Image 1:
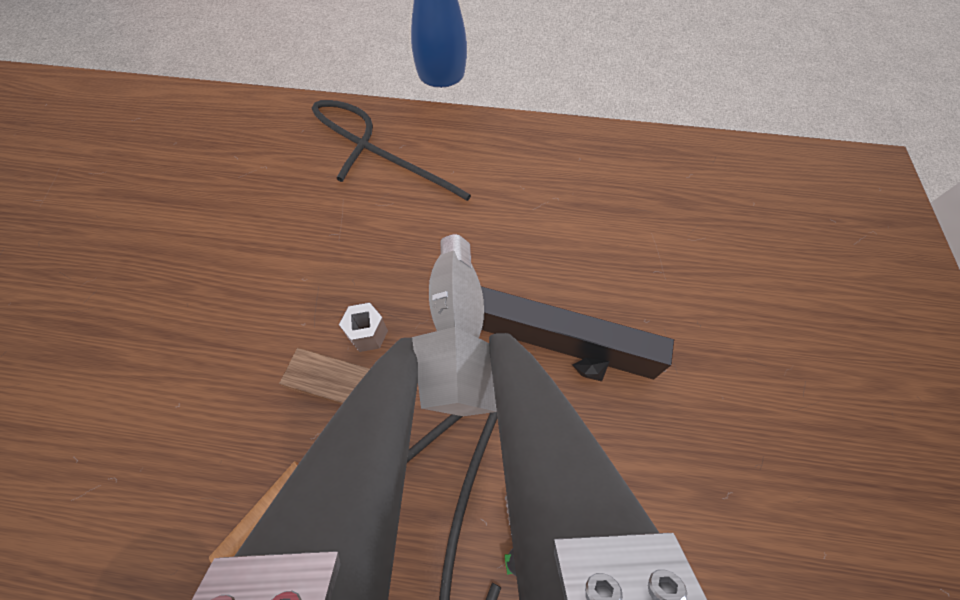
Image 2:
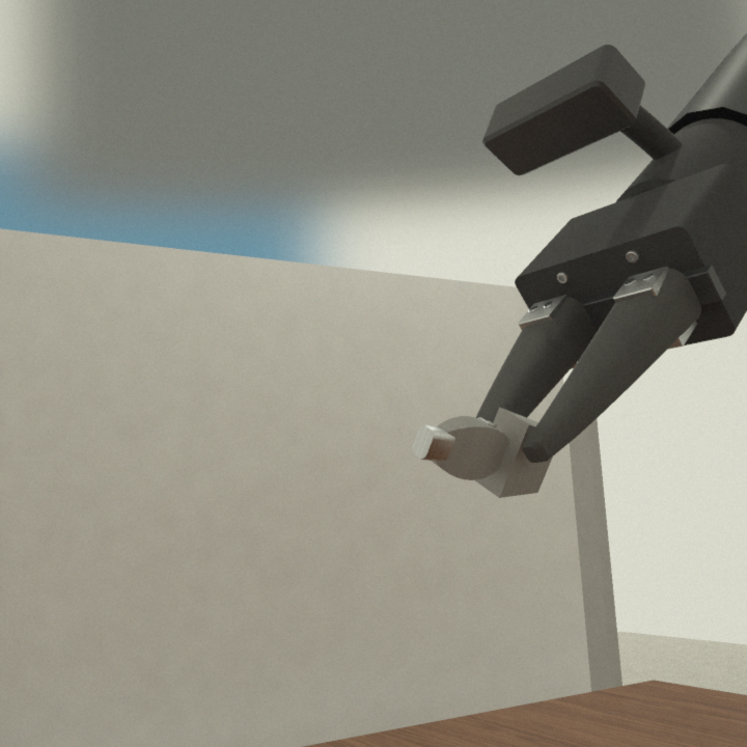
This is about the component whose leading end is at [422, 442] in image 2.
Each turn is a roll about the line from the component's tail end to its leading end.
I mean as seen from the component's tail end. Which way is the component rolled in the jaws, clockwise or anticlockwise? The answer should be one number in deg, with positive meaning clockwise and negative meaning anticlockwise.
-31
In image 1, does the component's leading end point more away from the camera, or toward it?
away
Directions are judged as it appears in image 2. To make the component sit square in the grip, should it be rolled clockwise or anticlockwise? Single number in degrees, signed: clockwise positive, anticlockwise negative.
-31
